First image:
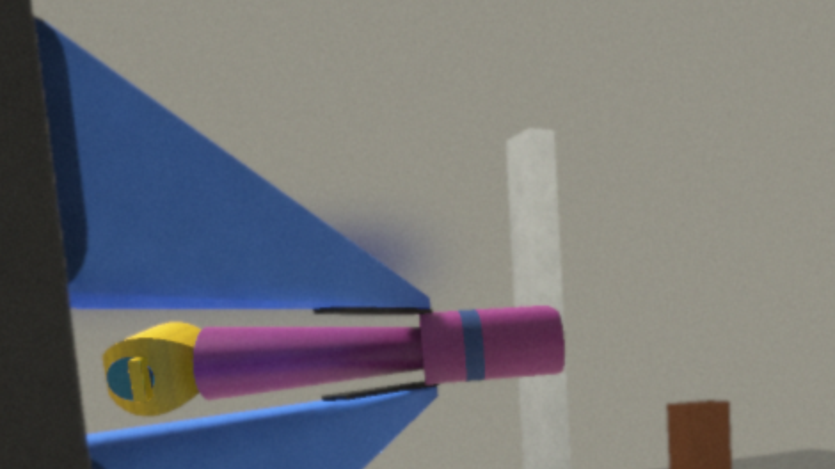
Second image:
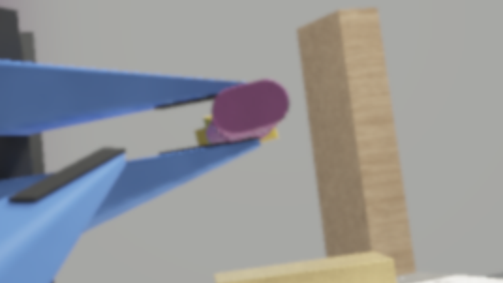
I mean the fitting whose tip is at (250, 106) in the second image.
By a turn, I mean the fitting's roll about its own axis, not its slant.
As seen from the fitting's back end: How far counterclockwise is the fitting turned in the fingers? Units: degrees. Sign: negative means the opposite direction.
-8
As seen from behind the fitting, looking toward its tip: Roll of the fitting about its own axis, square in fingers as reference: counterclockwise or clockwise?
clockwise
